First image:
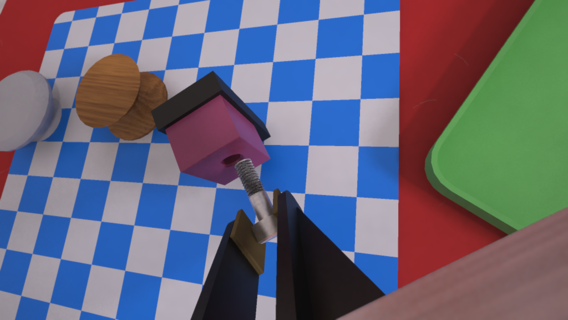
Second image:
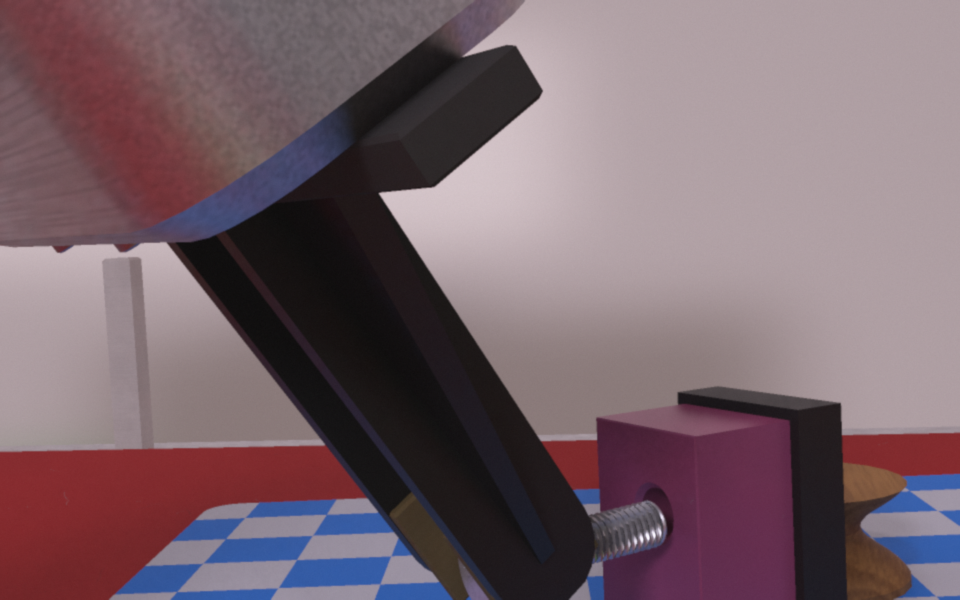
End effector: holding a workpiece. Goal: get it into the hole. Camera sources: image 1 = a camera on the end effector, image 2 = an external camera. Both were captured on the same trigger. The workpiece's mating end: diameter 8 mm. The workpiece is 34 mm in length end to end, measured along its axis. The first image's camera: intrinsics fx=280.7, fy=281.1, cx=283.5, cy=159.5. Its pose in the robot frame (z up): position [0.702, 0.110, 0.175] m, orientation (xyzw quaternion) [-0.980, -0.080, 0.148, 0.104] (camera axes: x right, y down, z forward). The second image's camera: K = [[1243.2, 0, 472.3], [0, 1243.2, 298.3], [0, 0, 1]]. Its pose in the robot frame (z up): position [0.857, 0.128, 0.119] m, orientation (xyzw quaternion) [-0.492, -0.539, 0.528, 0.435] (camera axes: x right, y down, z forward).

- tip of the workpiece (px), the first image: (242, 162)
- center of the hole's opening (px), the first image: (231, 160)
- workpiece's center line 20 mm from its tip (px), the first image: (261, 204)
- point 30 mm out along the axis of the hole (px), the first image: (259, 223)
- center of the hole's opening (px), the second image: (653, 514)
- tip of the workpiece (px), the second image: (653, 523)
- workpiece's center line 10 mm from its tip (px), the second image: (605, 535)
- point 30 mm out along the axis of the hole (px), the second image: (505, 544)
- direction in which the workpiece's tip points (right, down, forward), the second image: [0.87, -0.12, 0.49]
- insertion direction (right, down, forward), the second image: [0.86, -0.08, 0.50]
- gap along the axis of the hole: 3.2 mm
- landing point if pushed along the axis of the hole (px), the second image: (668, 520)
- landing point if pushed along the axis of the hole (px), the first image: (239, 156)
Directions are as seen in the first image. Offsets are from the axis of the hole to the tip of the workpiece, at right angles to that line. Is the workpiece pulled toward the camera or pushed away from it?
pulled
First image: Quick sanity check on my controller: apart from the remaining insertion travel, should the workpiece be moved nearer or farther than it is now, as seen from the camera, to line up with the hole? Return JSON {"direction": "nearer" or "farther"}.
{"direction": "farther"}
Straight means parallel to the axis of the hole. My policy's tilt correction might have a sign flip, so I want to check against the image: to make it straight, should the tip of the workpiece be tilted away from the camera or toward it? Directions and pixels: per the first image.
The tip should be tilted away from the camera.
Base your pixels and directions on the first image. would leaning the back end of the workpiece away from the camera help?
no
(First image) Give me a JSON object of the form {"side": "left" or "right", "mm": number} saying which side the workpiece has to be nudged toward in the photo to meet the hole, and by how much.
{"side": "left", "mm": 3.9}
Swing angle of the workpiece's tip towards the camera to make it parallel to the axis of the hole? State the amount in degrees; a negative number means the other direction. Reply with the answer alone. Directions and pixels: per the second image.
-1.2
